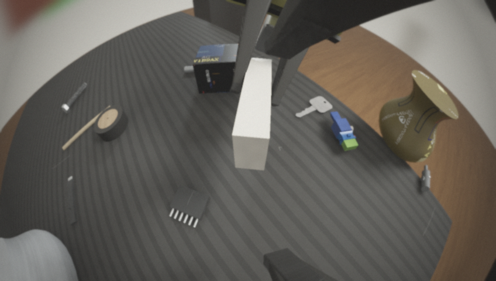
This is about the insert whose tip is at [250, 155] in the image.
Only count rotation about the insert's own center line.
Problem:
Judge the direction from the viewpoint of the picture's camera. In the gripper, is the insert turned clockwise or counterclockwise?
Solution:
Counterclockwise
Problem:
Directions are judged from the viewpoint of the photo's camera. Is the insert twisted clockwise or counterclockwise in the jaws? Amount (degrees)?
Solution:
17.8 deg counterclockwise
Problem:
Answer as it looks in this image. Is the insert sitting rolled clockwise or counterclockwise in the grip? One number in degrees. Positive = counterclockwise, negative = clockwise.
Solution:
17.8
